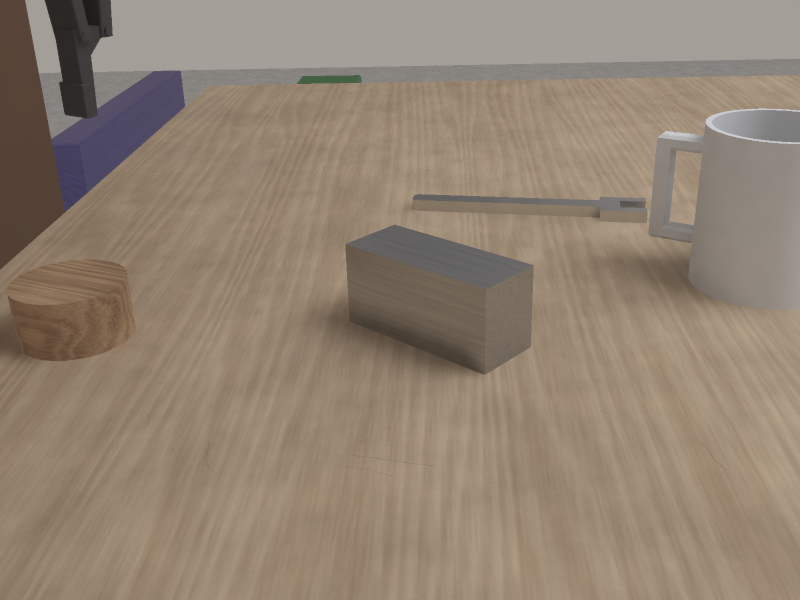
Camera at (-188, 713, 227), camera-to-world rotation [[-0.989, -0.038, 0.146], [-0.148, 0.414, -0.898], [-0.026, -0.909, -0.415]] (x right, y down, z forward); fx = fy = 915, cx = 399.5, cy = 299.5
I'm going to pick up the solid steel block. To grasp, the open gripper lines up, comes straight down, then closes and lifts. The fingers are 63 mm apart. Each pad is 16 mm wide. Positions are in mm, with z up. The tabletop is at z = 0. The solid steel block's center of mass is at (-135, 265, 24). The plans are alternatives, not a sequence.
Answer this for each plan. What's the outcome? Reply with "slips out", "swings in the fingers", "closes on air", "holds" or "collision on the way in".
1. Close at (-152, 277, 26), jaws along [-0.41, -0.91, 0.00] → swings in the fingers
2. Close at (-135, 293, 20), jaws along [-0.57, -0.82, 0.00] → collision on the way in
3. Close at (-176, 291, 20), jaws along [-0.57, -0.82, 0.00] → swings in the fingers
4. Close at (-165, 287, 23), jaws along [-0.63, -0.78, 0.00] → swings in the fingers
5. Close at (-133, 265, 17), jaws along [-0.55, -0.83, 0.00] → holds
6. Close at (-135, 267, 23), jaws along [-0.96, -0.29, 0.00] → collision on the way in
